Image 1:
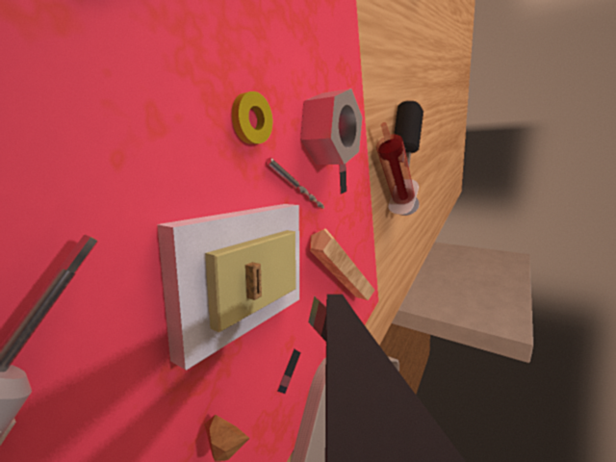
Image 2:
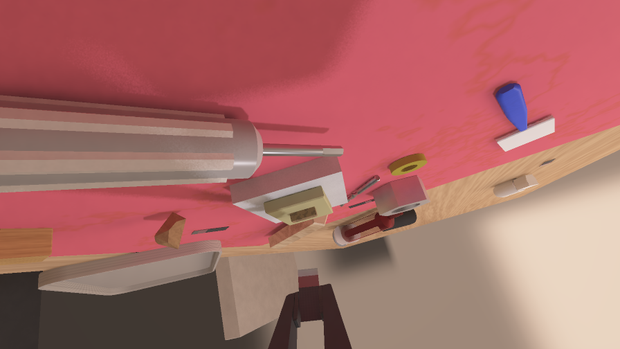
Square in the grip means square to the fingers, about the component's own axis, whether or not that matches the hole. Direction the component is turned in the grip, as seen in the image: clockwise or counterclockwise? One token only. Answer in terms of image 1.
clockwise
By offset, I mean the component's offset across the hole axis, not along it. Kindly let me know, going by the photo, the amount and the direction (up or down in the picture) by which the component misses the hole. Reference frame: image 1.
Down, 4.2 mm
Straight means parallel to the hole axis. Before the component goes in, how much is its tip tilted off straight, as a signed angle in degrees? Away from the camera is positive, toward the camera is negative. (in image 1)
+25.7°
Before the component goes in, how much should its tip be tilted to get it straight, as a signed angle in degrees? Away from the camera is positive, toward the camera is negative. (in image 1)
-25.7°
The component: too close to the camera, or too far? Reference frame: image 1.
Too far
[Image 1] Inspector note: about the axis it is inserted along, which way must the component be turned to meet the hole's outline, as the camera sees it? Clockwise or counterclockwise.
counterclockwise
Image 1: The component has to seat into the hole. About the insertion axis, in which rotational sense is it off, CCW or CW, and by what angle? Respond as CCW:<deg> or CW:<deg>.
CW:11.1
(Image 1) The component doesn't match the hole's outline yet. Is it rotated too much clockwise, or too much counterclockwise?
It's rotated too much clockwise.
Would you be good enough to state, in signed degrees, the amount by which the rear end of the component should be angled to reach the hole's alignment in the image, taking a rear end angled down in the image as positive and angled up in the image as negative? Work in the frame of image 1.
-17.2°
